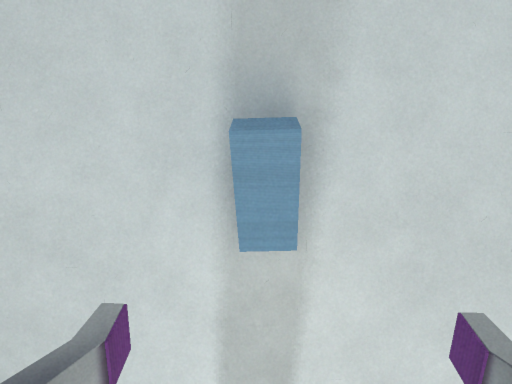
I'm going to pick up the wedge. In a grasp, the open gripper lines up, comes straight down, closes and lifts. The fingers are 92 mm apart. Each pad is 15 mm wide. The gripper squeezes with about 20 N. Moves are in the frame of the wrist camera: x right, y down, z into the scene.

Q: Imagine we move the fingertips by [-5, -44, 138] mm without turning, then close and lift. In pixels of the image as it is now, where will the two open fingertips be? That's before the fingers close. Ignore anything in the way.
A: [187, 182] and [340, 186]

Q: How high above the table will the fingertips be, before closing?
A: 29 mm

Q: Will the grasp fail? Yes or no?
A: Yes

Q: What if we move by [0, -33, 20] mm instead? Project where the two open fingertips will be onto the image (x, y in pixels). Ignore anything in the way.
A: [146, 208] and [425, 215]

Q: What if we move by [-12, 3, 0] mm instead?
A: [86, 336] and [410, 345]

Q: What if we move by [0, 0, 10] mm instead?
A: [139, 316] and [437, 324]
